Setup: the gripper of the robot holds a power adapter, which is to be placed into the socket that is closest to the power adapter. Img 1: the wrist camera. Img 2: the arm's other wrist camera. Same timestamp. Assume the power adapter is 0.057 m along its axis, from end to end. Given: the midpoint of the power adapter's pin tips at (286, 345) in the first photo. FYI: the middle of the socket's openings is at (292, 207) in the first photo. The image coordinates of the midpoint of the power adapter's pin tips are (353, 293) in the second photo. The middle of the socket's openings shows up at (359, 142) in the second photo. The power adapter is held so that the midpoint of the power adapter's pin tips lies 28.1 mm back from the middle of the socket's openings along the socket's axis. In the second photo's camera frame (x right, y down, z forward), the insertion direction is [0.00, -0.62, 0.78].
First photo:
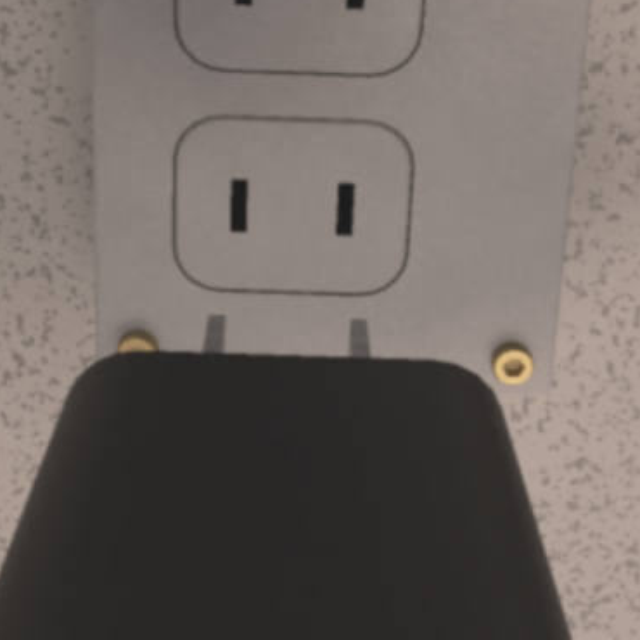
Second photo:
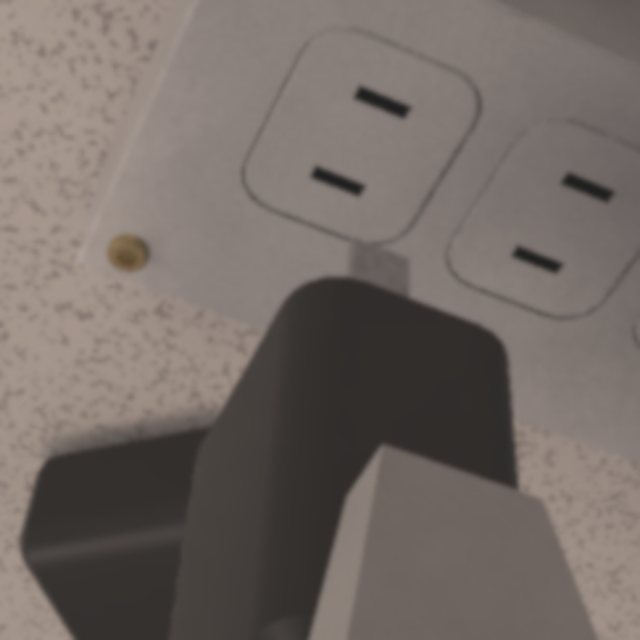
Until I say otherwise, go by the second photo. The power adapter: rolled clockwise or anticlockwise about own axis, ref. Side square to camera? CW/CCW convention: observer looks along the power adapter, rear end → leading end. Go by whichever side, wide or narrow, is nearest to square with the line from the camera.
Clockwise
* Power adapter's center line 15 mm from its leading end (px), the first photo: (282, 462)
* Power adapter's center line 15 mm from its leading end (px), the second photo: (349, 392)
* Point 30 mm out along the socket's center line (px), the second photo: (352, 305)
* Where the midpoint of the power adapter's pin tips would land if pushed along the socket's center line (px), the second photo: (359, 142)
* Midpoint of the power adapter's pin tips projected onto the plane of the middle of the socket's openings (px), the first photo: (291, 207)
